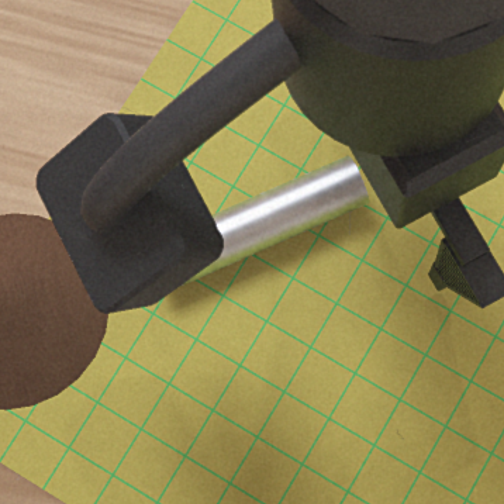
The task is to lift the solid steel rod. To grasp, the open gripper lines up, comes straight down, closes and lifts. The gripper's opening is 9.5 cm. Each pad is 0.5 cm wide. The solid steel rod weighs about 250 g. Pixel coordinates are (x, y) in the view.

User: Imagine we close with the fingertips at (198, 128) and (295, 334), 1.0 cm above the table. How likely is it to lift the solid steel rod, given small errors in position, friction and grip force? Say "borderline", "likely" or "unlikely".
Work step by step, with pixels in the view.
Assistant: Way in: clear.
The fingers overlap it by 1.1 cm from their tips.
Width at the pads: 2.1 cm
Once gripped, the pads press on it head-on.
Weight: about 250 g
Center of mass: (257, 223), 0.5 cm horizontally from the middle of where it's gripped
The pads can hold that.
Answer: likely
